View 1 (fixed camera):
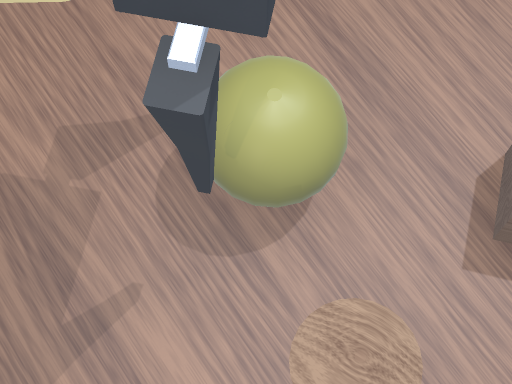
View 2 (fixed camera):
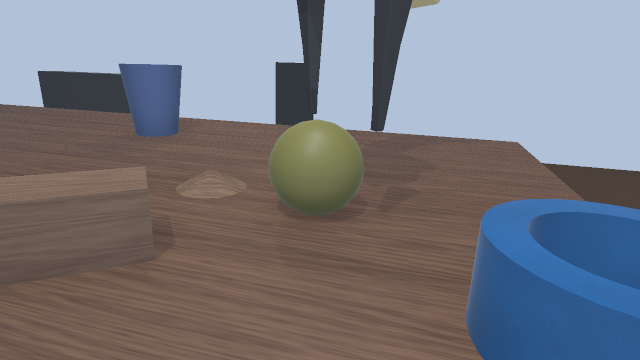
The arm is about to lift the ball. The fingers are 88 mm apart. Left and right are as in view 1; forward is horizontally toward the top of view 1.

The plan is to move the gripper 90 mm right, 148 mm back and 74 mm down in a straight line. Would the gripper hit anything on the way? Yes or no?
Yes
